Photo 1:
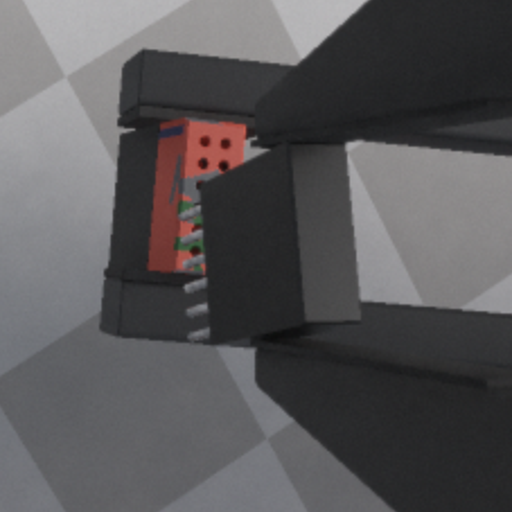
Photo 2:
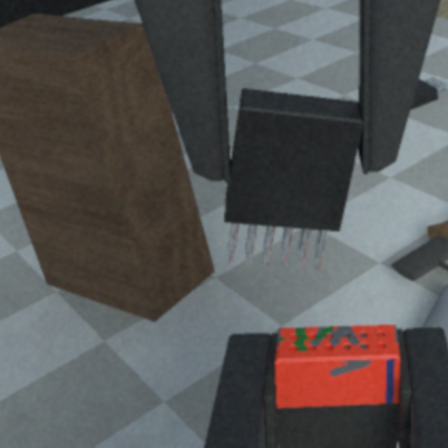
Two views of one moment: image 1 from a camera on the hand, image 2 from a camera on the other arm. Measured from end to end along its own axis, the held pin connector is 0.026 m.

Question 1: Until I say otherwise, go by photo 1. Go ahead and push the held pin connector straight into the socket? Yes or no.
No. Tilt the held pin connector's tail end 10.0° toward the bottom of the picture and 3.9° toward the viewer, pivoting on its leading end. Turn it 5.2° clockwise, as seen from its tail end. Shift the held pin connector 8.6 mm toward the top of the picture and 6.0 mm away from the viewer. Then guide it straight in.
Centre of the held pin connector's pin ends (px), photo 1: (198, 276)
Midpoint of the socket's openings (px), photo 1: (210, 197)
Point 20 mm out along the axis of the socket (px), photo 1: (287, 191)
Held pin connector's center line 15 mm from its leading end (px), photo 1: (266, 252)
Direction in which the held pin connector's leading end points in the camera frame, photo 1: [-0.32, 0.17, 0.93]
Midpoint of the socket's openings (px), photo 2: (337, 340)
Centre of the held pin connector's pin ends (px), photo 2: (274, 258)
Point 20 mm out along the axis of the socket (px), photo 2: (337, 223)
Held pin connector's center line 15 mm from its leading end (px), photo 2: (290, 171)
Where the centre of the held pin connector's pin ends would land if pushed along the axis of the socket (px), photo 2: (276, 320)
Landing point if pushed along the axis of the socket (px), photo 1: (162, 274)
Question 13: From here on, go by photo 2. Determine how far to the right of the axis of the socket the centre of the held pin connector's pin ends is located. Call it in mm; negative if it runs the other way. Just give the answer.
-9.0
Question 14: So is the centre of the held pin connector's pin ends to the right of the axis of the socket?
No
